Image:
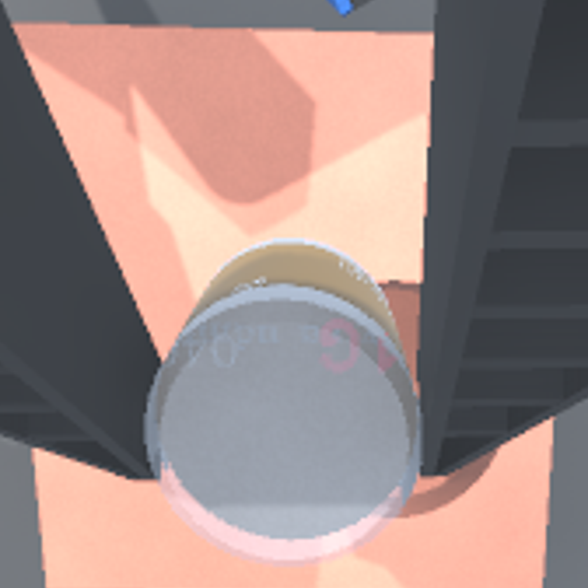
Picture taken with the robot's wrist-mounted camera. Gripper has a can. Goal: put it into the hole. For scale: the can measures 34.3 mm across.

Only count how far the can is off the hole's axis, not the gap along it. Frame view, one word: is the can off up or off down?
up
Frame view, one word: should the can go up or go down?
down
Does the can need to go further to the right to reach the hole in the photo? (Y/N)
Y
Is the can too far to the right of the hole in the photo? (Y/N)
N
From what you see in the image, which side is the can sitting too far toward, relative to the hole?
The left
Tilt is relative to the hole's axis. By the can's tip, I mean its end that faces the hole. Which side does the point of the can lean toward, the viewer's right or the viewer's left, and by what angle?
The viewer's left, 3.1°
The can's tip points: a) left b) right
a
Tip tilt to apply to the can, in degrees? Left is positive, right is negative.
-3.1°
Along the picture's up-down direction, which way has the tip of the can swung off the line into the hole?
Upward
